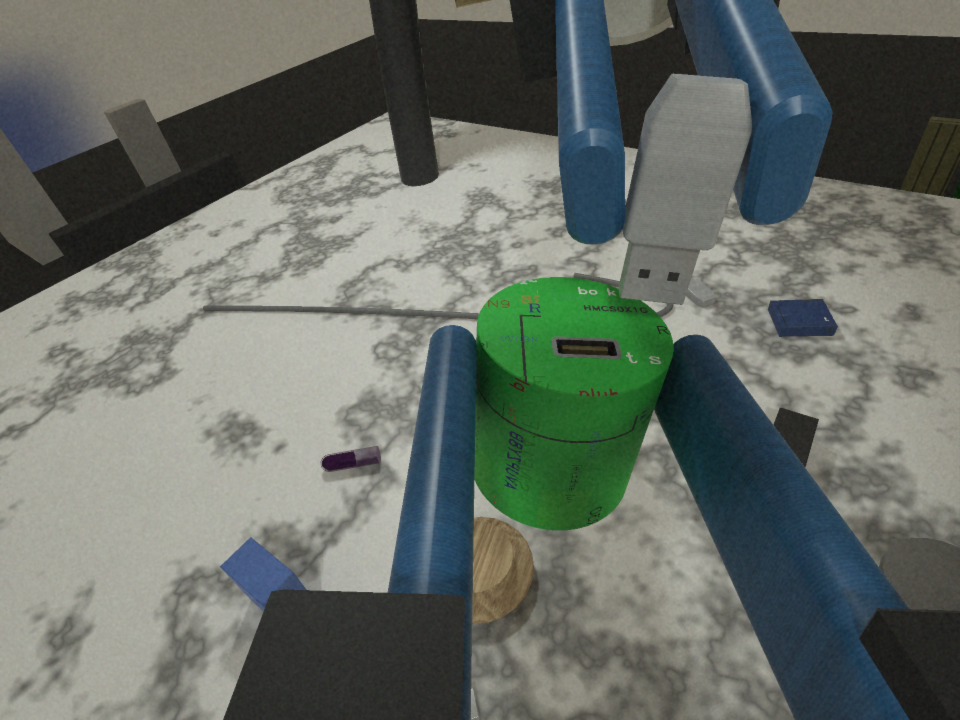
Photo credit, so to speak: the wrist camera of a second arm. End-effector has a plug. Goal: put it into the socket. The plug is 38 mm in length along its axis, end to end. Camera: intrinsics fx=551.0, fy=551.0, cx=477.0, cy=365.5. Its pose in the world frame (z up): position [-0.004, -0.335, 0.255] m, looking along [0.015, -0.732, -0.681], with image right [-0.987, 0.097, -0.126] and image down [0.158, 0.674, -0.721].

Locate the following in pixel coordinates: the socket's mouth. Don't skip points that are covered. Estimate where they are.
(586, 347)
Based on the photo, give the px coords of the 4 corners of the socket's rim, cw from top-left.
(555, 339), (613, 341), (617, 356), (558, 353)
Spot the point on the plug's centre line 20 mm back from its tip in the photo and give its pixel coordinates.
(677, 194)
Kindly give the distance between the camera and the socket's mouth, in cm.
11.8 cm
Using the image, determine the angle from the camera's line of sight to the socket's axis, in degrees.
53
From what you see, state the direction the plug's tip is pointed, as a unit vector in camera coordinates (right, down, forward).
[-0.05, 0.81, 0.59]
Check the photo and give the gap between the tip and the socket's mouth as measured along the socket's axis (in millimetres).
13.3
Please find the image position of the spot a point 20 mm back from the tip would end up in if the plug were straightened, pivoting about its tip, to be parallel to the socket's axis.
(678, 198)
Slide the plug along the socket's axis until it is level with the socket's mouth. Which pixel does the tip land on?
(634, 349)
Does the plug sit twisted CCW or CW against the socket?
It sits twisted 7° CW.
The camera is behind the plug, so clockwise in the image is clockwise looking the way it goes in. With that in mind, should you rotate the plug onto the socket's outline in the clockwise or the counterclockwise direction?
Rotate it in the counterclockwise direction.
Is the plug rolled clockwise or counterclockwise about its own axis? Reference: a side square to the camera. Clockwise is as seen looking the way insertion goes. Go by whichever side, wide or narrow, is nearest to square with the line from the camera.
Counterclockwise
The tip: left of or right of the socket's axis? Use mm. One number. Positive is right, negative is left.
9.7
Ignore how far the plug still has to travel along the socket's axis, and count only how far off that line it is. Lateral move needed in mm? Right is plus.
-9.7 mm
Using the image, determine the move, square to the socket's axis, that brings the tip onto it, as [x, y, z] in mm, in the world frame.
[10.0, -1.1, 1.7]
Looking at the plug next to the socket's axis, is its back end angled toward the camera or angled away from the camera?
Away
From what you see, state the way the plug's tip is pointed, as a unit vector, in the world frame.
[0.19, 0.11, -0.98]
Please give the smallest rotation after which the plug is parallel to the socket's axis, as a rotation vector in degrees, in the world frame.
[-4, 1, -1]
